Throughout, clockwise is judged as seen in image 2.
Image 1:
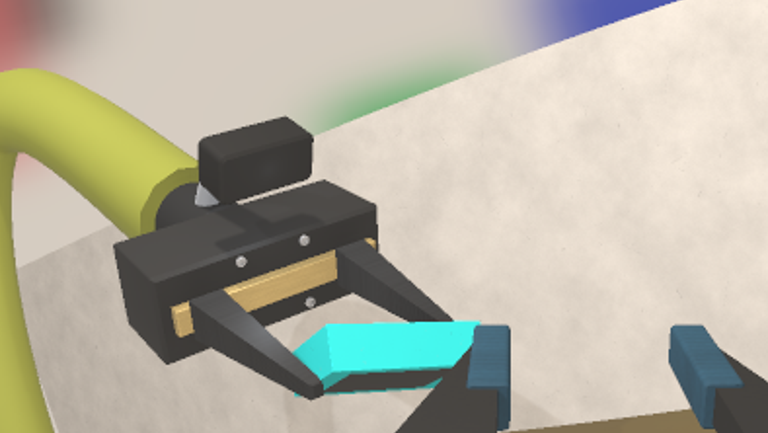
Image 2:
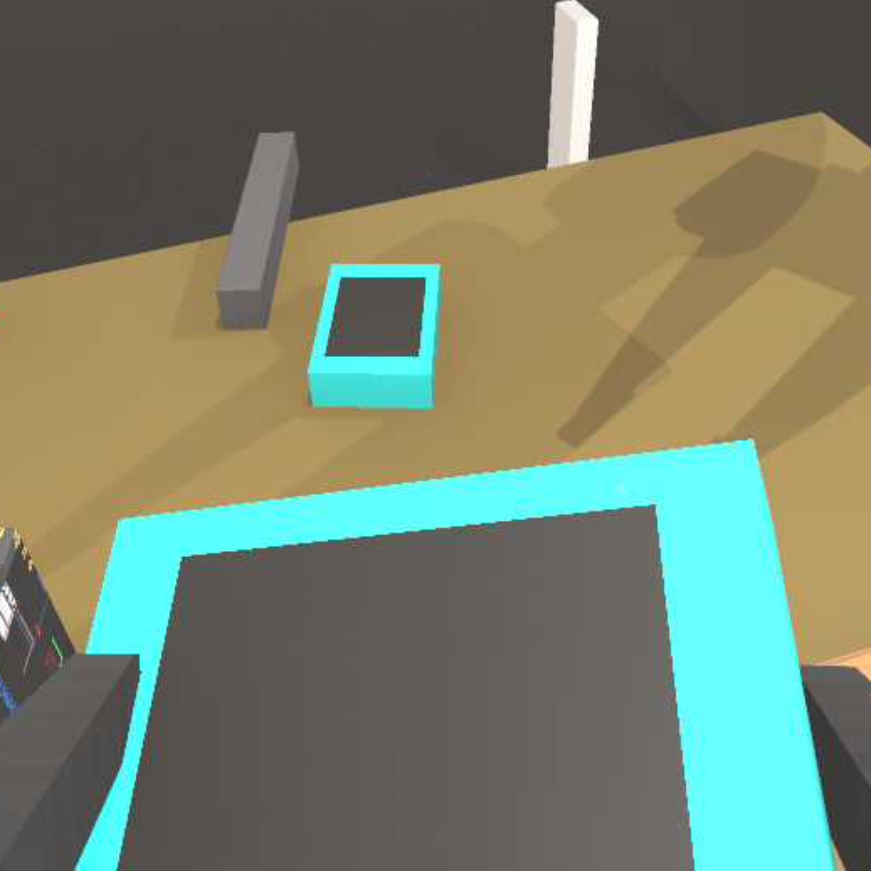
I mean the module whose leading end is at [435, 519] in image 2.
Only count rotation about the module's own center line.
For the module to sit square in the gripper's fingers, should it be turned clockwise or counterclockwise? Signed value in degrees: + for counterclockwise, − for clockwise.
-19.3
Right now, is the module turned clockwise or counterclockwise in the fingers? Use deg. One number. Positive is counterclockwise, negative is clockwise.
+19.3
